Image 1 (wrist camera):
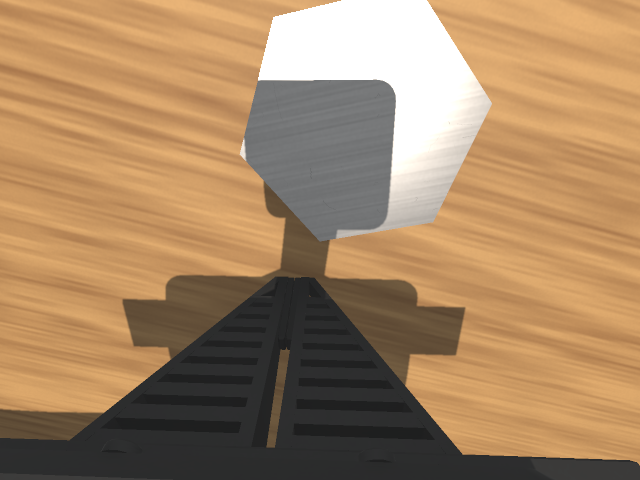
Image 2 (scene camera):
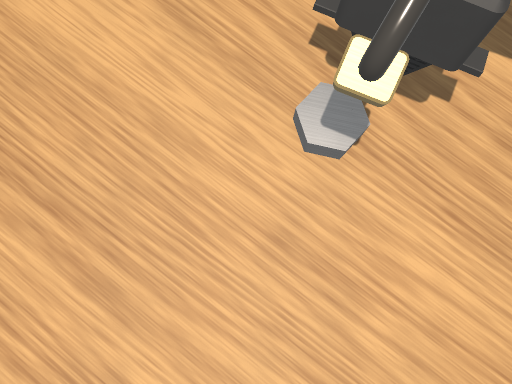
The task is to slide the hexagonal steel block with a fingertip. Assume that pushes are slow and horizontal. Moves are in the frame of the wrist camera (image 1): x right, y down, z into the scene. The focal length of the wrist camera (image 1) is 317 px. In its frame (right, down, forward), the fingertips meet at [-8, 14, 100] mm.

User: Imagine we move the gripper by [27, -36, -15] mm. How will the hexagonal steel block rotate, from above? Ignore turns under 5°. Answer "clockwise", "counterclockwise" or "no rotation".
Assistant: counterclockwise

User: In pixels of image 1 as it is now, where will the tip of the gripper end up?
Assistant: [389, 156]

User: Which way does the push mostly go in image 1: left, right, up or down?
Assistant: up
